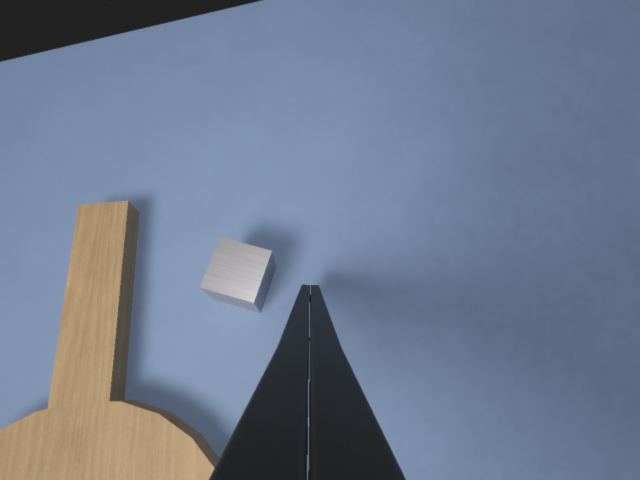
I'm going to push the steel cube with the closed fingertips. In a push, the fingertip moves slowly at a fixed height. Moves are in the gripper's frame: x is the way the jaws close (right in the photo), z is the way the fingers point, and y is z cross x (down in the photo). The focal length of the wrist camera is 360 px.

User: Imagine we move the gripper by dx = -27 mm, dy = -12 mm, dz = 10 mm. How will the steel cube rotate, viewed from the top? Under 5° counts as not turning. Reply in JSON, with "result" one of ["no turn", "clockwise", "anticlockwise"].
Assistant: {"result": "anticlockwise"}

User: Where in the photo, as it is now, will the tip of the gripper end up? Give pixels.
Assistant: (256, 265)

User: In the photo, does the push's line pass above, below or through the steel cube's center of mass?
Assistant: Above it

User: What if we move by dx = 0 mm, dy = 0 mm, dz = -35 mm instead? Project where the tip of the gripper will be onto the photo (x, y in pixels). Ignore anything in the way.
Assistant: (309, 335)
